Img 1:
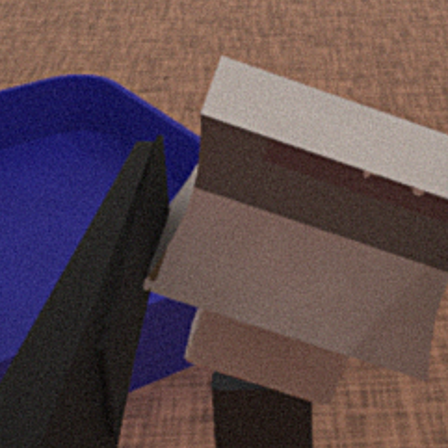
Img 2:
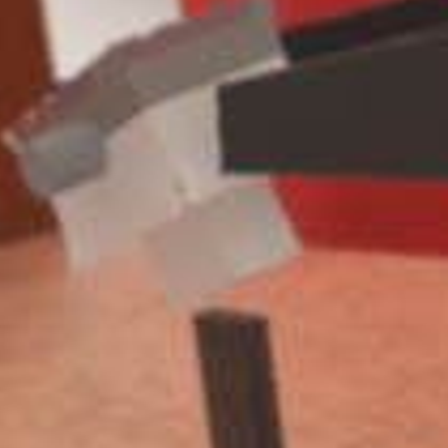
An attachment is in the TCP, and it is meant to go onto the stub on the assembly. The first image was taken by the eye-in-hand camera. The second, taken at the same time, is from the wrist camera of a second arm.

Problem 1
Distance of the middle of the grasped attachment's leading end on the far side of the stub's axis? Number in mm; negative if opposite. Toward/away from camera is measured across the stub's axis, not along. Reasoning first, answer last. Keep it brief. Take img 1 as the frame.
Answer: Img 1: lower end at (259, 364), stub at (262, 378)
Img 2: lower end at (239, 282), stub at (228, 315)
Let g be the gap along the axis, d the offset away from img 1's camera, and s the offset to the right in img 1
s ≈ -0.2 mm
In img 1 it looks 1.6 mm out along the axis: 0.8 g + 0.59 d = 1.6
In img 2 it looks 3.9 mm out along the axis: 0.98 g - 0.15 d + 0.17 s = 3.9
Solving: g = 3.7 mm, d = -2.3 mm
Answer: -2.3
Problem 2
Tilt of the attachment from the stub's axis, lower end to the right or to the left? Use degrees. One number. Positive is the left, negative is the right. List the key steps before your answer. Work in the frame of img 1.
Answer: Lower end at (259, 364)
30 mm back along its center line: (348, 134)
If it were straight, that would be at (250, 132)
The difference has a component of 98.9 px to the right
At about 9.17 px/mm, that's 98.9 / 9.17 = 10.8 mm
Its rear end leans asin(10.8 / 30) = 21° that way, so its lower end points to the left
Answer: 21
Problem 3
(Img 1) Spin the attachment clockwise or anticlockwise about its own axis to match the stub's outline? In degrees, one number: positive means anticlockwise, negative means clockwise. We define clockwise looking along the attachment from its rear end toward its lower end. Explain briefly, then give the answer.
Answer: Across its lower end, its midline runs from (188, 341) to (329, 387)
Matched to the stub, that would run from (187, 342) to (329, 386)
So it's rolled about 1° clockwise
Answer: 1
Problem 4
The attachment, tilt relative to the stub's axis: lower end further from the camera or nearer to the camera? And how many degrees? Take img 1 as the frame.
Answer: Nearer, 6°
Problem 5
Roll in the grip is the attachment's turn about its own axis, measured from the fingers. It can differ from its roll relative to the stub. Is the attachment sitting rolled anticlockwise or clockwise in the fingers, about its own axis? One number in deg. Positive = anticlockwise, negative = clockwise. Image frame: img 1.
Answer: 1
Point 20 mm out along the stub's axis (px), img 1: (256, 233)
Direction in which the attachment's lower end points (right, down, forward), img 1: [-0.35, 0.90, 0.25]
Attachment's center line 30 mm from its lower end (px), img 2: (133, 66)
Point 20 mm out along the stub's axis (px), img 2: (207, 157)
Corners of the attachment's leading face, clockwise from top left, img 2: (177, 313), (245, 278), (303, 250), (233, 286)
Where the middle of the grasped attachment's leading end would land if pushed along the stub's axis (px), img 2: (242, 310)
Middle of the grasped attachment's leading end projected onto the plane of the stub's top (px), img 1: (260, 390)
